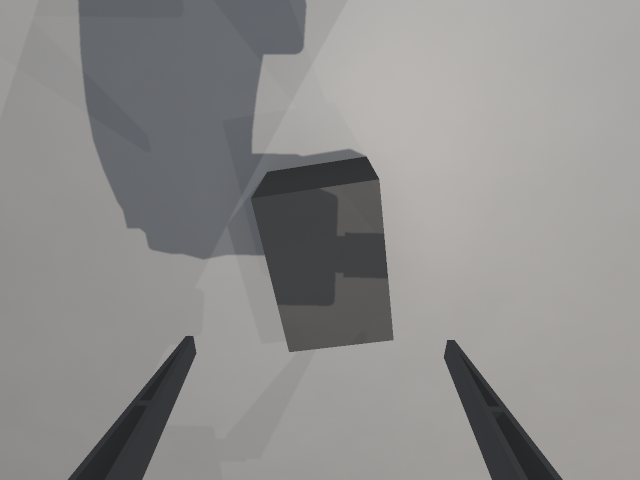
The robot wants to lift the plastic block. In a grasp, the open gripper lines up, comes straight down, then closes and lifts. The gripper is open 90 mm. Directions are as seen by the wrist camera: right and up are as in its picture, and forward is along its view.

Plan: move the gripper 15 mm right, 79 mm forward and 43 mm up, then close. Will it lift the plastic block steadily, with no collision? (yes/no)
yes

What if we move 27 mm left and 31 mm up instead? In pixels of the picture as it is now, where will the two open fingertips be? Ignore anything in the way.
(118, 257) and (369, 261)

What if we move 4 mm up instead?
(194, 332) and (445, 336)

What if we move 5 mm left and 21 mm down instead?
(180, 403) and (430, 407)

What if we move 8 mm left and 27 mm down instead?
(172, 420) and (422, 424)

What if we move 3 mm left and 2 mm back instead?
(186, 345) and (439, 350)

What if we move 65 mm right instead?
(374, 344) and (625, 348)

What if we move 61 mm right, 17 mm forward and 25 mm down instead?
(359, 394) and (581, 398)

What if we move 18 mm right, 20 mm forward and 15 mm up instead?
(256, 295) and (472, 298)
